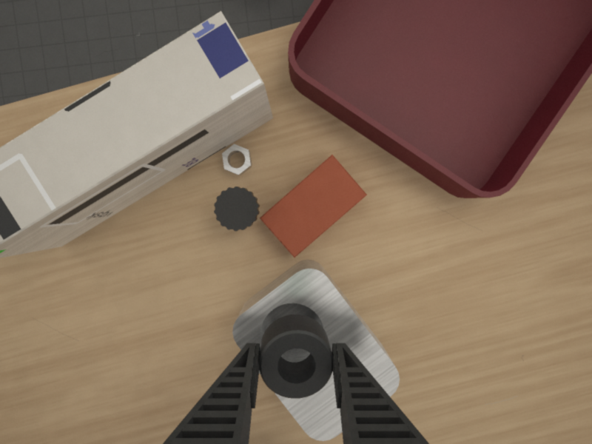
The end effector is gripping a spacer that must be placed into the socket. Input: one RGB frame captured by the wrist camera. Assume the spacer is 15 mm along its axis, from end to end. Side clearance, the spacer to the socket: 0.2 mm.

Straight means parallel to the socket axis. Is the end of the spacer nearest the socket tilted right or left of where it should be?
left
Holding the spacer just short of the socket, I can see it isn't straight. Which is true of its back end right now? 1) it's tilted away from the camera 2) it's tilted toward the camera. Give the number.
1
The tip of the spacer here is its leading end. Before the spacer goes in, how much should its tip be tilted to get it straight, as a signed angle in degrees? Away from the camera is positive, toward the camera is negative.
+7.5°
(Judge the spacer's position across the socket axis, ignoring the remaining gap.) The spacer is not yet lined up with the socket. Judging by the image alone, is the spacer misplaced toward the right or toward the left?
Toward the right
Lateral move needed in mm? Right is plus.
-1 mm
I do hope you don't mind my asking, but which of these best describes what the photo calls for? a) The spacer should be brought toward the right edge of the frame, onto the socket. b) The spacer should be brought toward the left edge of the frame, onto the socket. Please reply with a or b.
b
